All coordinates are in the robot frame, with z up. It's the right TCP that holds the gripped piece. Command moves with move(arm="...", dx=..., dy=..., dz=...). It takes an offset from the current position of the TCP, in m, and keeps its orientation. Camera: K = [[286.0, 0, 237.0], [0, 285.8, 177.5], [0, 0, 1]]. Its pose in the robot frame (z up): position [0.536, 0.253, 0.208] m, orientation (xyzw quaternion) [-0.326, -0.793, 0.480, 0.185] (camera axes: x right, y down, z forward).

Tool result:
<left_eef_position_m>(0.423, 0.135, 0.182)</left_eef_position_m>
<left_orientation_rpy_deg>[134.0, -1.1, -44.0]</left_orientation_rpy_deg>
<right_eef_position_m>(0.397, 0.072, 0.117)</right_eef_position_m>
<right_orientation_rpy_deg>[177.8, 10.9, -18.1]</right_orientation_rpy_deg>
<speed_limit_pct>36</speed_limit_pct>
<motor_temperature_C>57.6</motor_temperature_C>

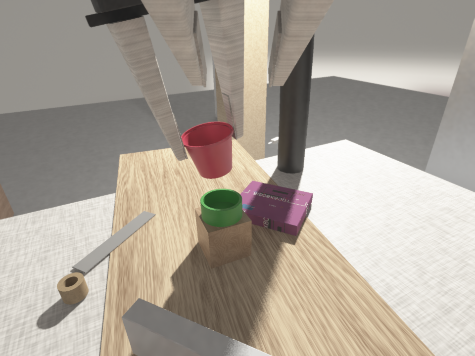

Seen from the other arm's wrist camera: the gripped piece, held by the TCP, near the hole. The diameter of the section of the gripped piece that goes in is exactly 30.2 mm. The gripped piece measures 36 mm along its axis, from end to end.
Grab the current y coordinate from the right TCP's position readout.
0.072

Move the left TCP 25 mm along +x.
move(arm="left", dx=0.025, dy=0.000, dz=0.000)
